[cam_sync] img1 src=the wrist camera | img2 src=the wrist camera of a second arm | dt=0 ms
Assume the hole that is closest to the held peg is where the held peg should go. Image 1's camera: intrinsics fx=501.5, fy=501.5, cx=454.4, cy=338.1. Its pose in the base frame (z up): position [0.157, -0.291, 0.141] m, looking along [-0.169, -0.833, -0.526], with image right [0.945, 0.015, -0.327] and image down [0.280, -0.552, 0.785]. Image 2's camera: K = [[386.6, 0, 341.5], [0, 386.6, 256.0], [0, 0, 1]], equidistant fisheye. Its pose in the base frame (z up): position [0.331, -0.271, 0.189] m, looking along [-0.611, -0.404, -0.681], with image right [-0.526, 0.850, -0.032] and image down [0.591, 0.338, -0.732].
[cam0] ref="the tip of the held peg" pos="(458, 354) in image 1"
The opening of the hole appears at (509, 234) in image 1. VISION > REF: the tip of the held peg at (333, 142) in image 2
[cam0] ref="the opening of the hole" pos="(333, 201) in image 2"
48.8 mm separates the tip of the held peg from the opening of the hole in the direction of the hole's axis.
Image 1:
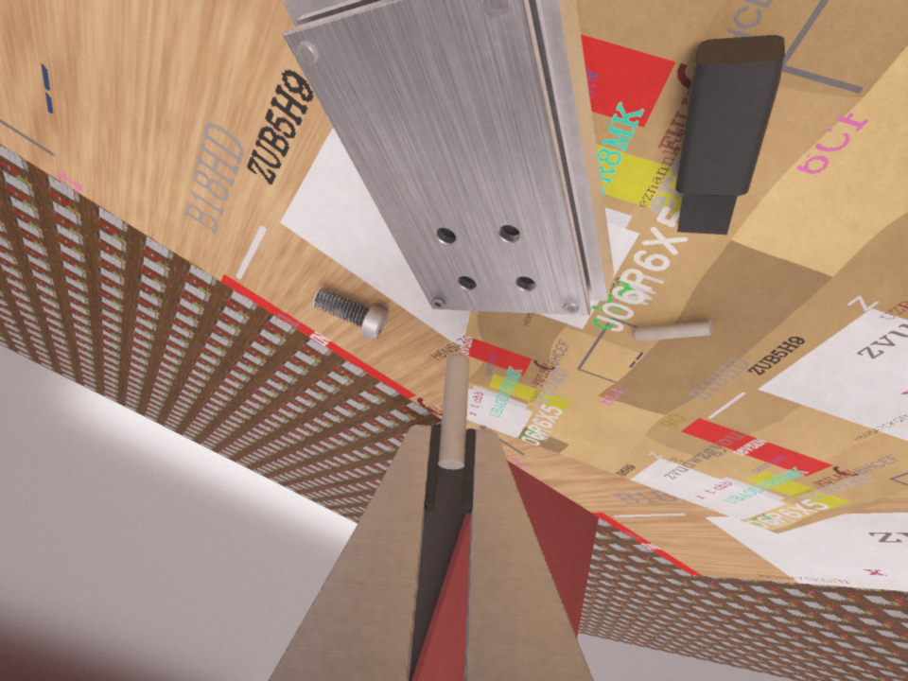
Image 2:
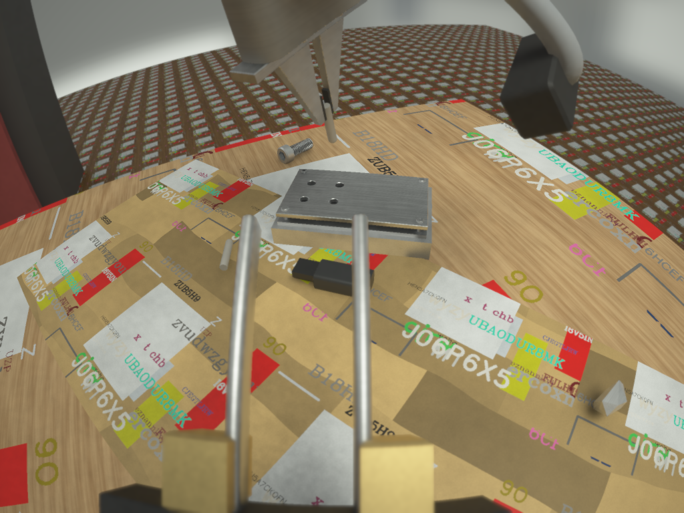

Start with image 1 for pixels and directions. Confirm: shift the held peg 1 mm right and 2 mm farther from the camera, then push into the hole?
No. Tilt the held peg's back end 15° left and 5° farther from the camera, pivoting on its leading end. Then make that move, and guide it straight in.
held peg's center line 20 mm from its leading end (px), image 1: (454, 423)
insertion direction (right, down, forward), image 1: [0.33, -0.79, 0.53]
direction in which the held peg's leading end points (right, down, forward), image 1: [0.06, -0.81, 0.58]
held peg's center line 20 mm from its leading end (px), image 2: (328, 118)
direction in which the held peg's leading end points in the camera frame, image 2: [0.14, 0.54, 0.83]
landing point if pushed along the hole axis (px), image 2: (336, 201)
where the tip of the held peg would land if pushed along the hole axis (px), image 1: (509, 229)
